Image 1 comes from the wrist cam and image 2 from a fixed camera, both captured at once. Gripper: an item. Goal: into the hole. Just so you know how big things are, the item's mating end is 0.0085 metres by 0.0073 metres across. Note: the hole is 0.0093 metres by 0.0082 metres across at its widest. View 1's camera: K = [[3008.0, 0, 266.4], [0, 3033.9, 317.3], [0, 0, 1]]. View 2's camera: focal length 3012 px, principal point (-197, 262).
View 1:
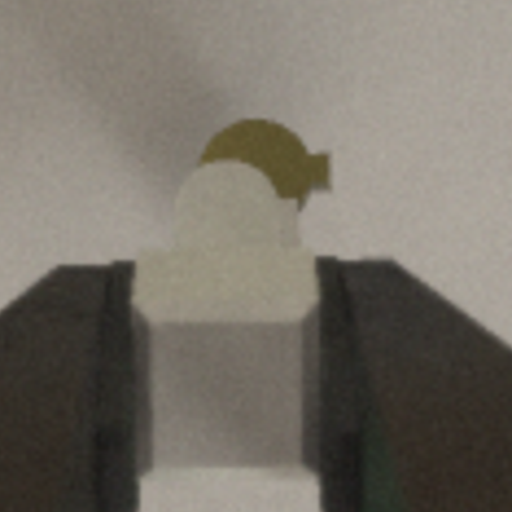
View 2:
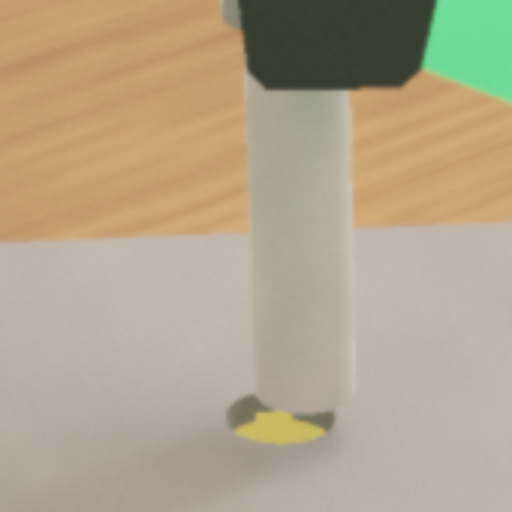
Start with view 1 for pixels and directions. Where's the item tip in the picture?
(227, 212)
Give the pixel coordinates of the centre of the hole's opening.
(255, 176)
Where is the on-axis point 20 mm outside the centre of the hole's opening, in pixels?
(260, 254)
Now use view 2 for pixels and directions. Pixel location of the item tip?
(305, 389)
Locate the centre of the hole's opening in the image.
(280, 416)
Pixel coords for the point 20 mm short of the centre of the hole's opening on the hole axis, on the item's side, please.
(282, 173)
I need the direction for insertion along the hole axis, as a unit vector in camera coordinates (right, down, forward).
[0.06, 0.90, 0.43]
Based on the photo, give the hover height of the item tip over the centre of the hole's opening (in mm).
3.4 mm
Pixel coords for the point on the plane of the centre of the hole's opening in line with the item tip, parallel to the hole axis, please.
(304, 429)
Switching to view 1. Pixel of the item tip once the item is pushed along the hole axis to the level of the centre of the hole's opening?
(227, 199)
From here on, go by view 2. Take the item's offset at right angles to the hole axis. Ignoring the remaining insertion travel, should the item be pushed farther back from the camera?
Yes.
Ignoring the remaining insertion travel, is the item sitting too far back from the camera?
No.
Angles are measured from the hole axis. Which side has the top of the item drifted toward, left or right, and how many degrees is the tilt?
Left, 2°
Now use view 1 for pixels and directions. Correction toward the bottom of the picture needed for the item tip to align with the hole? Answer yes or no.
No
